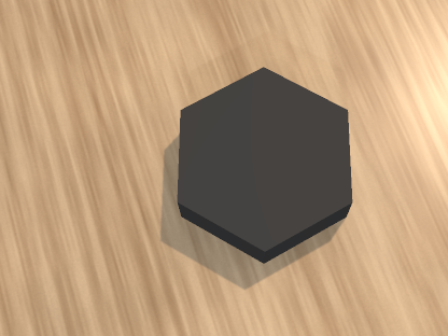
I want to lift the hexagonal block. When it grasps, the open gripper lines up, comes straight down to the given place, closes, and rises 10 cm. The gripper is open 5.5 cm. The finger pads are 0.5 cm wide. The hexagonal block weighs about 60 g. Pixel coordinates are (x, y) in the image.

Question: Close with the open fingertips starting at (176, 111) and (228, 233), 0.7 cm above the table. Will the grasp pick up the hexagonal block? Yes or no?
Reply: No
